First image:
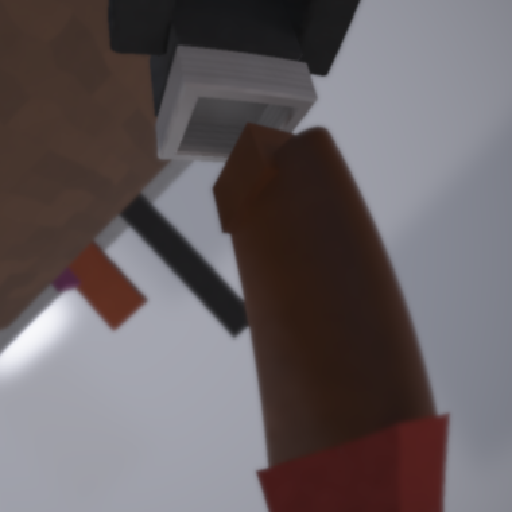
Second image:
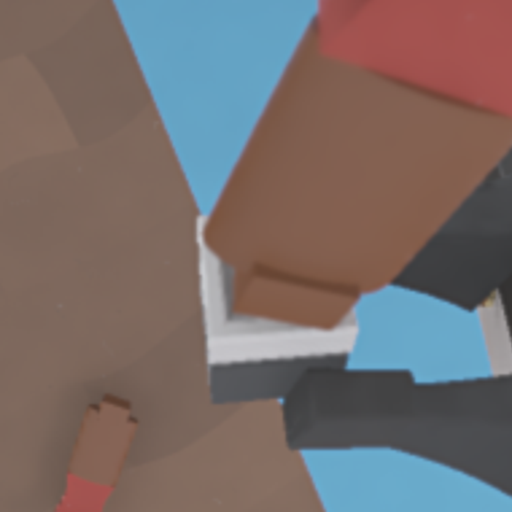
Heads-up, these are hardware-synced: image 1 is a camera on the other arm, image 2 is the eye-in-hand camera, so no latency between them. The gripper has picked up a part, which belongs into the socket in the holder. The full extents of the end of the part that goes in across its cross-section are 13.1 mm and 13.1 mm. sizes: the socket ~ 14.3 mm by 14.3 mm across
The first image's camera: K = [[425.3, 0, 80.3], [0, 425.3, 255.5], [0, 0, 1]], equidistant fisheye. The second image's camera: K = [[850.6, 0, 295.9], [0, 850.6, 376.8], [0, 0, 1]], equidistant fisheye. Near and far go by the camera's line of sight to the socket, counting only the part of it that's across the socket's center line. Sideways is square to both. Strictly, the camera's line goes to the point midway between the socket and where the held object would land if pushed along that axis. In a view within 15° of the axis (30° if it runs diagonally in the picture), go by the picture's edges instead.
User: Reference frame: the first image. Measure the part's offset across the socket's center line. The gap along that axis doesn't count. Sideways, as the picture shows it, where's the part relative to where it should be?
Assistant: Too far right
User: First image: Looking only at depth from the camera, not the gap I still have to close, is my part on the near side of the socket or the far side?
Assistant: It's on the far side.
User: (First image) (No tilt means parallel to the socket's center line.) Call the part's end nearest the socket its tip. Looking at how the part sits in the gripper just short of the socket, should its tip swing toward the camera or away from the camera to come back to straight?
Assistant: Its tip should swing 16° toward the camera.
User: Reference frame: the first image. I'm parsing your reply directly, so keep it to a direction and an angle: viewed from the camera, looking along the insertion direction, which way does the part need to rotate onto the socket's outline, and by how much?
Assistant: counterclockwise 8°
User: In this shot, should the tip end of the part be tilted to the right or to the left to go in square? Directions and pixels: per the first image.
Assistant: It should be tilted to the right.
